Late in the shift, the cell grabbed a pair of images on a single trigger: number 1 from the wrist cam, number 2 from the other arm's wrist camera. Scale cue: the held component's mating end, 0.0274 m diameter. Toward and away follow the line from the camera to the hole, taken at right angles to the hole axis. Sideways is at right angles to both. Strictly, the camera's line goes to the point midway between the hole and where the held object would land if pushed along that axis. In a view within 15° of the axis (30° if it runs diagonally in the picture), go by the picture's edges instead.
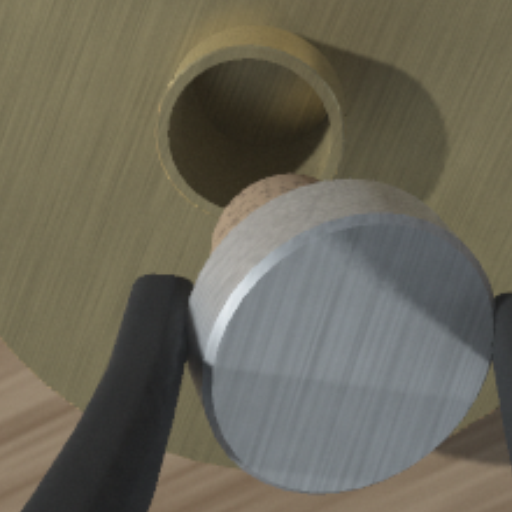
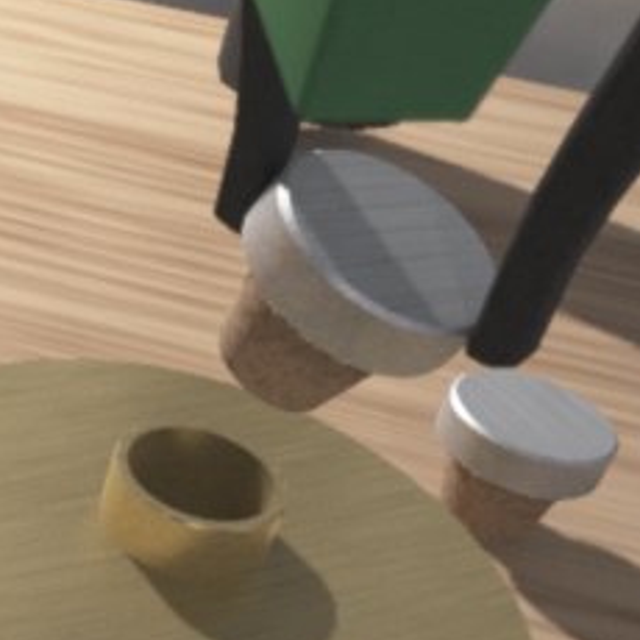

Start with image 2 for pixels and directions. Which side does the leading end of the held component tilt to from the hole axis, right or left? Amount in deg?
18° left
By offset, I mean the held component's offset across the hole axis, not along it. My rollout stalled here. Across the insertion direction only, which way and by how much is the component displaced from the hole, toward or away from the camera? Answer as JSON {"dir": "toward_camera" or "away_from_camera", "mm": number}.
{"dir": "toward_camera", "mm": 7}
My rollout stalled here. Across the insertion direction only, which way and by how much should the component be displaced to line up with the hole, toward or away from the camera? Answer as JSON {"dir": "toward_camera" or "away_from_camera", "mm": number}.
{"dir": "away_from_camera", "mm": 7}
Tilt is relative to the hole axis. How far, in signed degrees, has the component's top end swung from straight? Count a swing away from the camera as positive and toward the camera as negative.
-10°
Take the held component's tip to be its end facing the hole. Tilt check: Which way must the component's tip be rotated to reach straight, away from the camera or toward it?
The tip must be rotated 10° toward the camera.
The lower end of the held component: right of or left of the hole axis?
Right
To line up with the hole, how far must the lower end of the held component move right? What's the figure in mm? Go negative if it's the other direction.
-6
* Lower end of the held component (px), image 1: [282, 241]
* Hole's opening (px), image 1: [249, 137]
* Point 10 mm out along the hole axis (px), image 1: [244, 158]
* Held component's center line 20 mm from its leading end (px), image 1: [325, 309]
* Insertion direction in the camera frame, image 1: [0.02, -0.24, 0.97]
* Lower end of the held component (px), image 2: [274, 361]
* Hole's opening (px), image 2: [200, 472]
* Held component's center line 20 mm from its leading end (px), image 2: [343, 287]
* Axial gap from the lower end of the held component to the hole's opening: 32 mm
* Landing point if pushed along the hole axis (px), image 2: [222, 502]
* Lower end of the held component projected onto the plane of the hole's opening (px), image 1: [294, 160]
